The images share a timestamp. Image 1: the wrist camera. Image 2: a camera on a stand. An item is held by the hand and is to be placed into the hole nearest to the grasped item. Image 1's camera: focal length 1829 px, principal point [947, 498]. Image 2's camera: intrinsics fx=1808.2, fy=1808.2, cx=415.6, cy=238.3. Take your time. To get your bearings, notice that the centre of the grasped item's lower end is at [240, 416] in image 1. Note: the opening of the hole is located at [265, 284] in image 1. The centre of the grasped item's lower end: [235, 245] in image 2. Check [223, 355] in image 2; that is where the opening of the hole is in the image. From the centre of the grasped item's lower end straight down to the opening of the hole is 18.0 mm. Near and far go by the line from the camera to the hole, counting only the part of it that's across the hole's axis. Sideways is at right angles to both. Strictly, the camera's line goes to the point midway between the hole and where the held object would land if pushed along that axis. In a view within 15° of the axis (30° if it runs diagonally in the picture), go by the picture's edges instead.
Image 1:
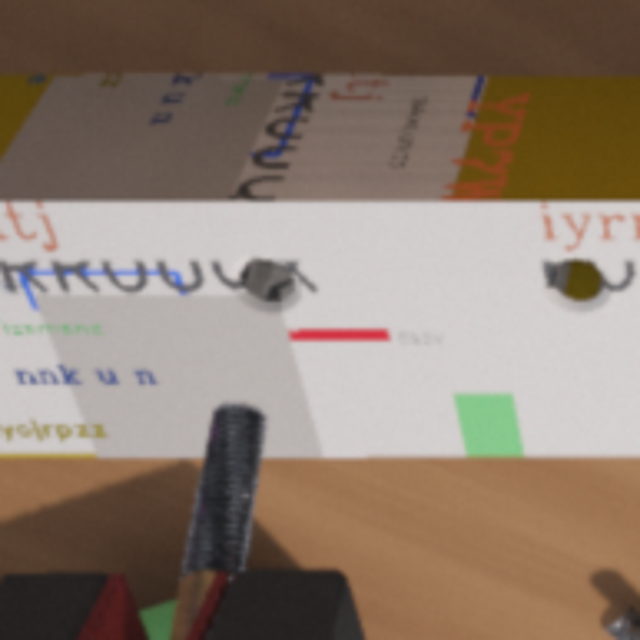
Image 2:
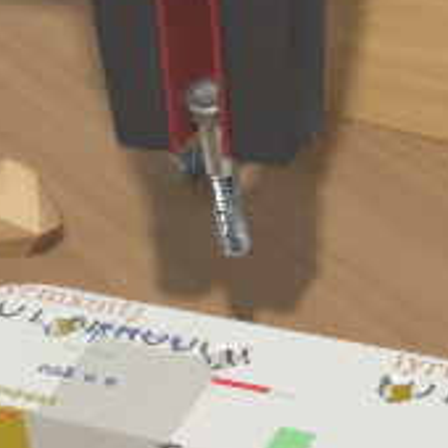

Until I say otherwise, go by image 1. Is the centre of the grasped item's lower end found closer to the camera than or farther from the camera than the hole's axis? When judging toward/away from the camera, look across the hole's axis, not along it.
closer
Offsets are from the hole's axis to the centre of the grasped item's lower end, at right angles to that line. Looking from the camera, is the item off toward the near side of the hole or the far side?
Near side
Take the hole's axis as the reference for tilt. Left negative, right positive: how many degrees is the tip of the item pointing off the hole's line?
-9°
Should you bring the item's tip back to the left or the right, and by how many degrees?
The right, 9°
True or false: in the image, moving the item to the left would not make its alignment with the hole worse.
True
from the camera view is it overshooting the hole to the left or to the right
to the right
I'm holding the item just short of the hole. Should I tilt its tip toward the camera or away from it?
Away from the camera.
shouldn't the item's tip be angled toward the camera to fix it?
no
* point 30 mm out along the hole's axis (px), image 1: [157, 545]
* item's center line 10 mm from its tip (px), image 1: [220, 531]
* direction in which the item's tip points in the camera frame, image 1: [-0.07, -0.83, 0.55]
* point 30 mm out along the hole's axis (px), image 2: [202, 169]
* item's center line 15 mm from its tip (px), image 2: [221, 164]
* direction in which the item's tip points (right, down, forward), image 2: [0.05, 0.68, 0.73]
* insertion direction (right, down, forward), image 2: [0.03, 0.83, 0.56]
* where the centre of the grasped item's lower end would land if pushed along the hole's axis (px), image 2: [246, 353]
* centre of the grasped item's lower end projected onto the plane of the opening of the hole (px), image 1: [298, 271]
